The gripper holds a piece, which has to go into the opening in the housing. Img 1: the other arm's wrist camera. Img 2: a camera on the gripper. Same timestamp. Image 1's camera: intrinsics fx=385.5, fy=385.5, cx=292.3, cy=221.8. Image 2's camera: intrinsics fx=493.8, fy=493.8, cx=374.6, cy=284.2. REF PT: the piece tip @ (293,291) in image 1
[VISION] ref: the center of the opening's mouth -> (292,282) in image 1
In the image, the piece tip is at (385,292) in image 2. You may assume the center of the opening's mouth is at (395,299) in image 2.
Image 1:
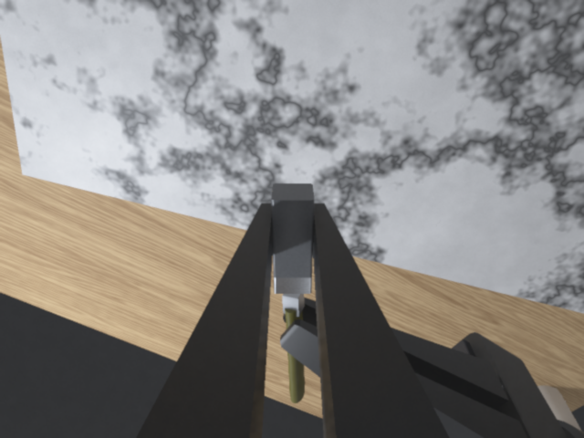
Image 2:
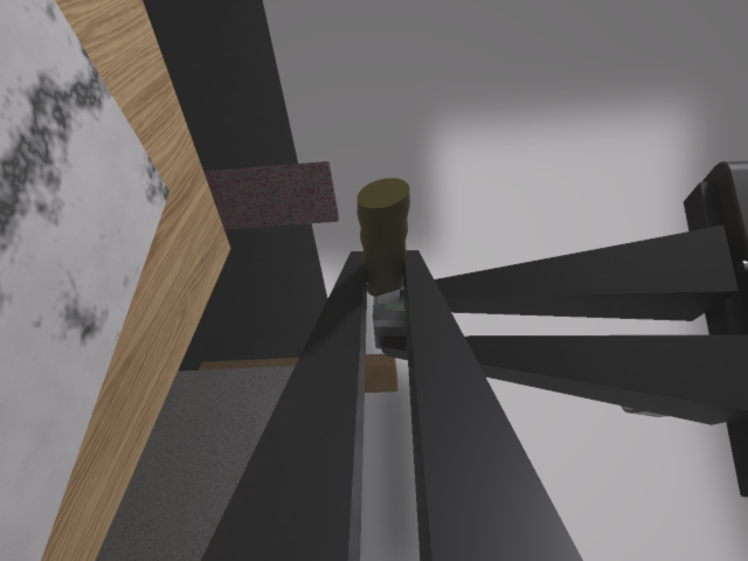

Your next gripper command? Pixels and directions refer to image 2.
Swing the piece's rear end 2° away from the camera, pivoting on its tip. Turn it 21° clockwise, as seen from its rear end. Shift the piece 3 mm right. Then slide it straight in.

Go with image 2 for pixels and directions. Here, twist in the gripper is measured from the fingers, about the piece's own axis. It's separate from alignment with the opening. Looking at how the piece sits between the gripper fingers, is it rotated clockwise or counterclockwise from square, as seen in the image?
Counterclockwise

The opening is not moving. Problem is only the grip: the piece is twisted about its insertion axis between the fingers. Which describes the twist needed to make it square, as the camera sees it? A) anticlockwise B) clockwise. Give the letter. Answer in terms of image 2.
B
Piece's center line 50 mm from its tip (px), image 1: (297,378)
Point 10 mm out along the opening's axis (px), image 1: (292,302)
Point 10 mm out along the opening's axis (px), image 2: (395,288)
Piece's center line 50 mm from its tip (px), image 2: (383,217)
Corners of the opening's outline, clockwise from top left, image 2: (384,288), (406,289), (406,311), (383,310)
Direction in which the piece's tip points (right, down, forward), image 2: [0.03, 0.33, 0.94]
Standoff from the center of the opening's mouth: 7 mm
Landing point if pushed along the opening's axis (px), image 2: (385,299)
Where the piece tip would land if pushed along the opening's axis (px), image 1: (293,277)
